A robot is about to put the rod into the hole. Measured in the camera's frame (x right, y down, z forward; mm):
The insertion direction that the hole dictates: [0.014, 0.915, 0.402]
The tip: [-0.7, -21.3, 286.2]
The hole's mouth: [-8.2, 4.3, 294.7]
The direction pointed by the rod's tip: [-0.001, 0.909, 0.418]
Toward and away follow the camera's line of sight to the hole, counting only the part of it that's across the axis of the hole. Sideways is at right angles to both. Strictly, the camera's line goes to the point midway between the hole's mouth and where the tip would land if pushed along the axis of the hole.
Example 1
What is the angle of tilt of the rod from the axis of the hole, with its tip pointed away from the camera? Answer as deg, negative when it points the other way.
1
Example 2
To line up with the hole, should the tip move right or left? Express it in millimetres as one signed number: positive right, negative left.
-8.0
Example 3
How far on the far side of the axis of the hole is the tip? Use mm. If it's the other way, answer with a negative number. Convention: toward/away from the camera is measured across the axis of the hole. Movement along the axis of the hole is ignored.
2.4
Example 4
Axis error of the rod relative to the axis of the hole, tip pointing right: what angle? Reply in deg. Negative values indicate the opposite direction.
-1
